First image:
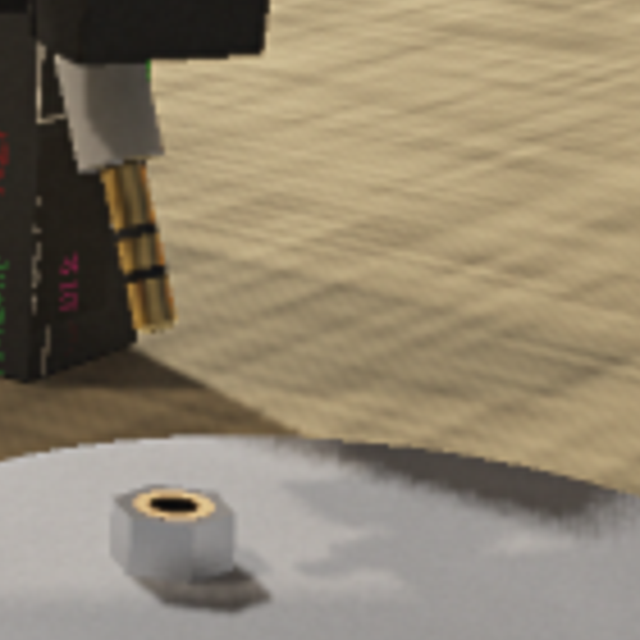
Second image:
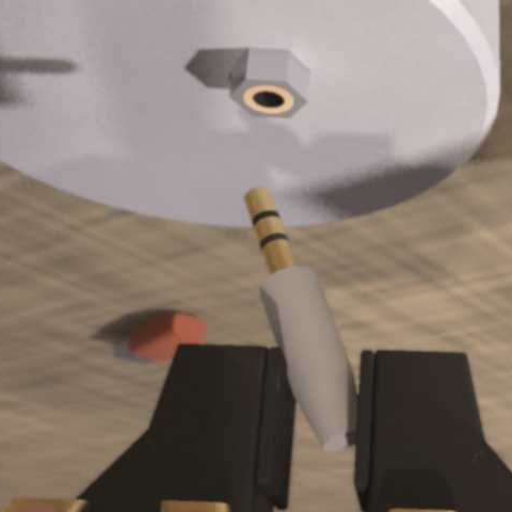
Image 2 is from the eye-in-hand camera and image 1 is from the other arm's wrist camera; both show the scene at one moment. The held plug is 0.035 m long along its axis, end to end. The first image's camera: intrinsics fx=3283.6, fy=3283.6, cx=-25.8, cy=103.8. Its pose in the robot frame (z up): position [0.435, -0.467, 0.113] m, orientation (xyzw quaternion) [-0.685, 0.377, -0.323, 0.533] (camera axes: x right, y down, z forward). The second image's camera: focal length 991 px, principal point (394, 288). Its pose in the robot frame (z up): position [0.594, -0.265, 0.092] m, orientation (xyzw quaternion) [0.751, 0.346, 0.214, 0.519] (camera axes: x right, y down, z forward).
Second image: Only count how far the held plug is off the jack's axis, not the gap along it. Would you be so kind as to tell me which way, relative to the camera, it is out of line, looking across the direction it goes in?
Toward the camera

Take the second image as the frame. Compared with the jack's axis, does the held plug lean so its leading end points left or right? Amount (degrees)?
left, 20 deg

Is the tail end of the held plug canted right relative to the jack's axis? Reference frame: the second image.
yes

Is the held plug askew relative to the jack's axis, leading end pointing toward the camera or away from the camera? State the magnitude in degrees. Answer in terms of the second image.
away, 12 deg

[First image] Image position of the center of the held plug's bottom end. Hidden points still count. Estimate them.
(158, 331)

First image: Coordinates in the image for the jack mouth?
(173, 505)

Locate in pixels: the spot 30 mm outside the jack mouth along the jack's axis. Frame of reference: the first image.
(194, 150)

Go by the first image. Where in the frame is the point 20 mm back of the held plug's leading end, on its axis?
(106, 90)

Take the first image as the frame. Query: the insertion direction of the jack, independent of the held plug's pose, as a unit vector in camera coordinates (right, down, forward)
[-0.04, 0.97, 0.22]

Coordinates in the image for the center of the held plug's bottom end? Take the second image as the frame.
(256, 192)

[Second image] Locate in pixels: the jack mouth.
(268, 99)

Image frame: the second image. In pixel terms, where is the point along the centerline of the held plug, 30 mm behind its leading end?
(329, 401)

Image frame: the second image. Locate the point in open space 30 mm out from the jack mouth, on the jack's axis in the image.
(247, 311)

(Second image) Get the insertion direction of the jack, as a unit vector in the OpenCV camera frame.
[0.04, -0.93, 0.37]

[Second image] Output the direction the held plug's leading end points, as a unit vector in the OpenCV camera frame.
[-0.34, -0.82, 0.47]

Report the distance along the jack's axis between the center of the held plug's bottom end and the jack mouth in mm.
15 mm

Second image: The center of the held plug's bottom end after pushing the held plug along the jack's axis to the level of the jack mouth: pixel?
(266, 90)

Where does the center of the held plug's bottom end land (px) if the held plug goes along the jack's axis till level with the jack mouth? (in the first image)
(148, 507)
